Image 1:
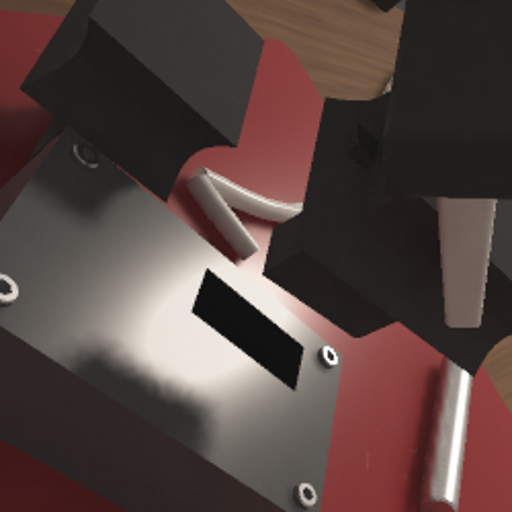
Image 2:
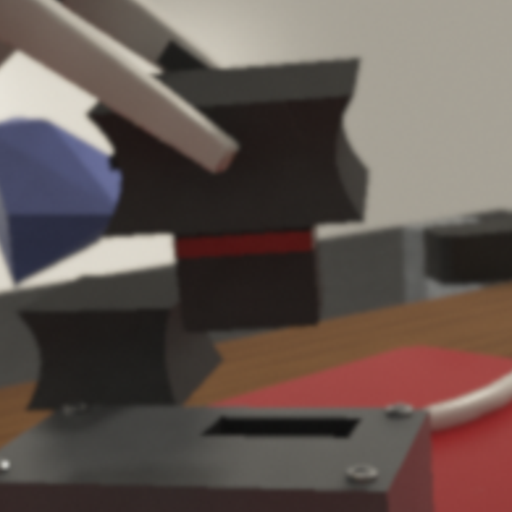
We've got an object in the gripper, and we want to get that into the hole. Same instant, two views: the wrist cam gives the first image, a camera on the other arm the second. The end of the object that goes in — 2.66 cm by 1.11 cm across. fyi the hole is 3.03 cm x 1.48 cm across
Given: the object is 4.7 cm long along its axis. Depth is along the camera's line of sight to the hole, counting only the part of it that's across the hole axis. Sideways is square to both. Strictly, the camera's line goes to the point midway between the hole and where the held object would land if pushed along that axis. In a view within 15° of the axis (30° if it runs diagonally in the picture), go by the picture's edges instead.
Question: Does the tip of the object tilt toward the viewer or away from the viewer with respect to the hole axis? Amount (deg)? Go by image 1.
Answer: Away, 8°

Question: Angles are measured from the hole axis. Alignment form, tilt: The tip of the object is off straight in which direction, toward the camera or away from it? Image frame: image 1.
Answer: The tip is off straight by 8° away from the camera.

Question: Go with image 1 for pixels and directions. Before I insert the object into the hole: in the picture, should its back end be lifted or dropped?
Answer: Lifted

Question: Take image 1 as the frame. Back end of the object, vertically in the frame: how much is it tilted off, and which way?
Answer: 5°, down

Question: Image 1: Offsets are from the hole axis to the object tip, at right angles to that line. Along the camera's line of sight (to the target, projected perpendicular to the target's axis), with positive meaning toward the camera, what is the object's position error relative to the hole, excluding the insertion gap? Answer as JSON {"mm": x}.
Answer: {"mm": 5.4}

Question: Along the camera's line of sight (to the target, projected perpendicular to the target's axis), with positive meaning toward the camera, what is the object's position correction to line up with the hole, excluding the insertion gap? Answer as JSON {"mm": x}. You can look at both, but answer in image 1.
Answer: {"mm": -5.4}

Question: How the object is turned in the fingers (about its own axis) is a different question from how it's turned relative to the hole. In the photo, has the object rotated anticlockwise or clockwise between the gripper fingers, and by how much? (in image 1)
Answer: It has rotated 8° anticlockwise between the fingers.

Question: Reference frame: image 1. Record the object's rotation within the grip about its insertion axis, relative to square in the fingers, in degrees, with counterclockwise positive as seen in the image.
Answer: +8°

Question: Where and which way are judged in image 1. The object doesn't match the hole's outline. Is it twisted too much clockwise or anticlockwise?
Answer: anticlockwise
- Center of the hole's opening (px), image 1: (251, 330)
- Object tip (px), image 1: (313, 287)
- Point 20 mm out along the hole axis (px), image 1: (316, 289)
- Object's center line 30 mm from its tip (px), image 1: (426, 229)
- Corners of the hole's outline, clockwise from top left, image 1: (206, 267), (304, 347), (295, 392), (190, 311)
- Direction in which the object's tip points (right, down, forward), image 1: [-0.78, 0.31, 0.55]
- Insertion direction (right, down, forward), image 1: [-0.79, 0.43, 0.44]
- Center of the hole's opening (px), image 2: (282, 426)
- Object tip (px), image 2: (254, 320)
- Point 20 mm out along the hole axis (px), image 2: (276, 329)
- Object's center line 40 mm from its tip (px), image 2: (233, 121)
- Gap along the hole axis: 23.0 mm
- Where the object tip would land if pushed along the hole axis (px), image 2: (261, 432)
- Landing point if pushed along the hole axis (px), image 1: (237, 336)

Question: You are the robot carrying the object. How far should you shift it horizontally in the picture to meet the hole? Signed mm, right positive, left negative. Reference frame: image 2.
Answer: +4.1 mm

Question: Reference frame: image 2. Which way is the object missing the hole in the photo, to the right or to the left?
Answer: It's missing it to the left.
